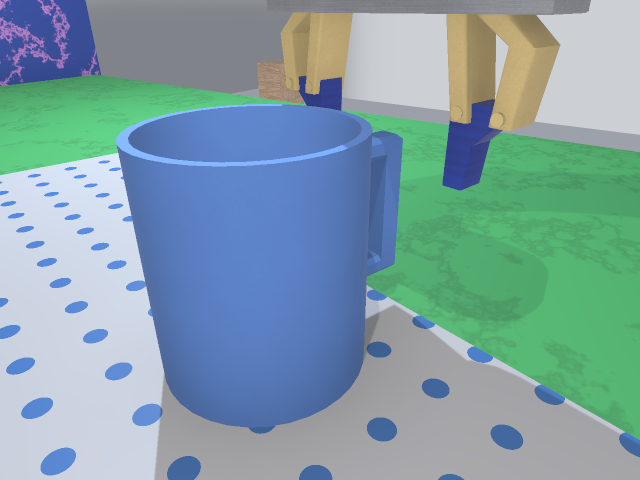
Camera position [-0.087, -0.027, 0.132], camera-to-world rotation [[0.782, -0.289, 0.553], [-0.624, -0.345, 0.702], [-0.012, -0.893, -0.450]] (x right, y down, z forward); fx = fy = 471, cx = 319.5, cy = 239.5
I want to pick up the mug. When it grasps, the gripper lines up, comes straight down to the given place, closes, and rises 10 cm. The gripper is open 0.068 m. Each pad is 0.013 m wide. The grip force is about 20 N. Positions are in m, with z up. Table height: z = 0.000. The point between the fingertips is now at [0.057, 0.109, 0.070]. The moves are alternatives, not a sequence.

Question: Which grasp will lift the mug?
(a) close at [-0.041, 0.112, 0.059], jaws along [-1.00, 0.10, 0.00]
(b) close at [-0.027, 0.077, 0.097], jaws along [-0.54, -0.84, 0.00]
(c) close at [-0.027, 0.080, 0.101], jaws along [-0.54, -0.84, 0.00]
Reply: (a)

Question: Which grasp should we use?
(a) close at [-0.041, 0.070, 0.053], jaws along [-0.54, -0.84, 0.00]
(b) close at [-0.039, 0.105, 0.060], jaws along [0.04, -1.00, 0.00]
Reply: (a)

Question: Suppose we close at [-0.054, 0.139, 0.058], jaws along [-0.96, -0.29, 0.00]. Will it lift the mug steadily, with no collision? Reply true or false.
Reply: false
